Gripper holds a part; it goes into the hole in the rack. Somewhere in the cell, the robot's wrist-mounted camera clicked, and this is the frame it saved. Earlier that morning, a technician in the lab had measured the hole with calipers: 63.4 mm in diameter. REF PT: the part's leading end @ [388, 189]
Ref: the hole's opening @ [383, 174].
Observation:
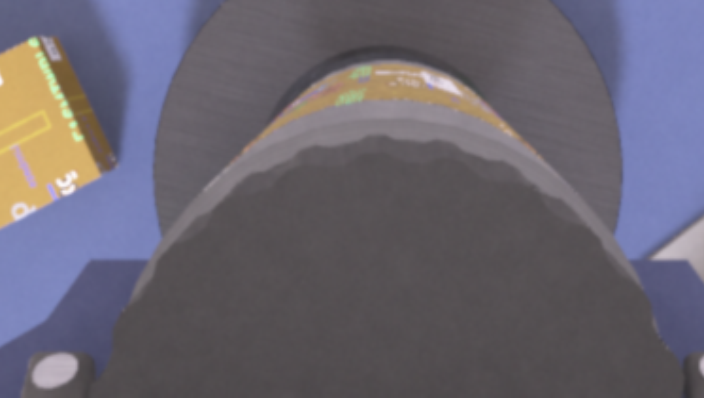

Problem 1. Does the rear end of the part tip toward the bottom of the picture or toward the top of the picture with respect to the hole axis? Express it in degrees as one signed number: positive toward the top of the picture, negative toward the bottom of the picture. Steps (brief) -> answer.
Leading end at [388, 189]
50 mm back along its center line: [388, 246]
If it were straight, that would be at [392, 238]
The difference has a component of 7.4 px toward the bottom of the picture
At about 5.78 px/mm, that's 7.4 / 5.78 = 1.3 mm
Its rear end leans asin(1.3 / 50) = 1° that way, so its leading end points toward the top of the picture
Answer: -1
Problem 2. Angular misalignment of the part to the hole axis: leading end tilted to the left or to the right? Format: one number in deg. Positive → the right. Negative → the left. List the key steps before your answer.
Leading end at [388, 189]
50 mm back along its center line: [388, 246]
If it were straight, that would be at [392, 238]
The difference has a component of 3.3 px to the left
At about 5.63 px/mm, that's 3.3 / 5.63 = 0.6 mm
Its rear end leans asin(0.6 / 50) = 1° that way, so its leading end points to the right
Answer: 1
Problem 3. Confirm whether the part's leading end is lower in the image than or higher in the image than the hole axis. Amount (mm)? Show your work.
Leading end at [388, 189], hole at [383, 174]
Gap along the axis ≈ 27.4 mm
Pushed straight in, it lands at [387, 171]
Its miss has a component of 2.5 px toward the top of the picture
Scale that way ≈ 3.88 px/mm
Offset = 2.5 / 3.88 = 0.6 mm
Answer: 0.6 mm higher
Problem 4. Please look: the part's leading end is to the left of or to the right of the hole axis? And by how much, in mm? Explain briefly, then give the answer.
Leading end at [388, 189], hole at [383, 174]
Gap along the axis ≈ 27.4 mm
Pushed straight in, it lands at [387, 171]
Its miss has a component of 4.0 px to the right
Scale that way ≈ 3.81 px/mm
Offset = 4.0 / 3.81 = 1.0 mm
Answer: 1.0 mm right
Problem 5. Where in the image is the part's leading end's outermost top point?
[388, 68]
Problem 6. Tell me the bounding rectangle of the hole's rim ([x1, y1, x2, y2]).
[264, 53, 503, 297]
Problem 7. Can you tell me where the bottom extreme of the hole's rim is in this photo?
[383, 298]
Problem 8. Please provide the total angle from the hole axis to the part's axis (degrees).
2
